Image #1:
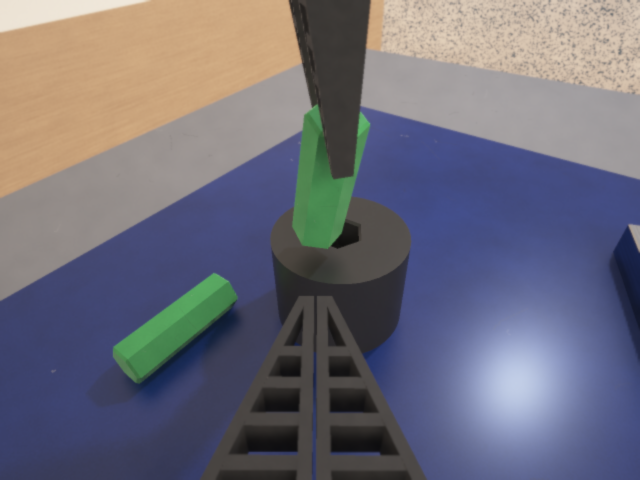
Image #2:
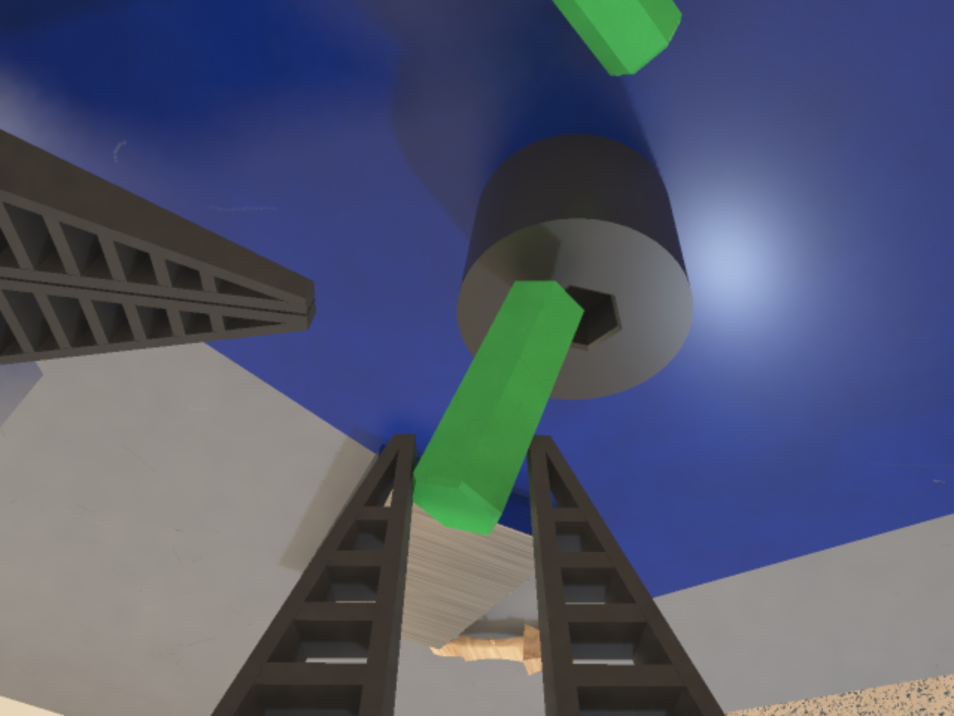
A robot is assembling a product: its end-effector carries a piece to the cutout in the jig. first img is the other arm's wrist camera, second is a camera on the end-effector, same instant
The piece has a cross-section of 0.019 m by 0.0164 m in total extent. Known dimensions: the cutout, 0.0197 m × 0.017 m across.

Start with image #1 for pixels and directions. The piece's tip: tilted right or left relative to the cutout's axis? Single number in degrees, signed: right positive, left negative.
-8
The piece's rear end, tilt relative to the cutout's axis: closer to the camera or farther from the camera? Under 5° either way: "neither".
closer
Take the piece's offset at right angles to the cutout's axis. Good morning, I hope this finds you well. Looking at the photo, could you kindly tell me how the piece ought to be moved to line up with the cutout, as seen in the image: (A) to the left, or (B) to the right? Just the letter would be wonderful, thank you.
B
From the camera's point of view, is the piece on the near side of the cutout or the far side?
The near side.
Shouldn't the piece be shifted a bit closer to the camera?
No
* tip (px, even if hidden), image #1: [316, 231]
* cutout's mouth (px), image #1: [338, 231]
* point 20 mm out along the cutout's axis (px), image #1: [338, 190]
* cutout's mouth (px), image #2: [579, 319]
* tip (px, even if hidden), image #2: [545, 306]
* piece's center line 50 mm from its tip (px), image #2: [459, 491]
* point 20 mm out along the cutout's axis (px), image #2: [581, 377]
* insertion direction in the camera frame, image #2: [0.11, -0.69, 0.72]
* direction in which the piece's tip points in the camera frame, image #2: [0.37, -0.71, 0.60]
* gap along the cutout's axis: 9 mm
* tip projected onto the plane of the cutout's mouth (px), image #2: [546, 284]
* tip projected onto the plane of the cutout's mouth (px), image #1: [317, 248]
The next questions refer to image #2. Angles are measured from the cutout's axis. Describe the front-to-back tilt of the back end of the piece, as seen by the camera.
Leaning away from the camera
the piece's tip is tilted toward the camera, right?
yes
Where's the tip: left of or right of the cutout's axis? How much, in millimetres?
left, 8 mm
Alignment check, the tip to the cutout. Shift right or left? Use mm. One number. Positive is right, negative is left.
8
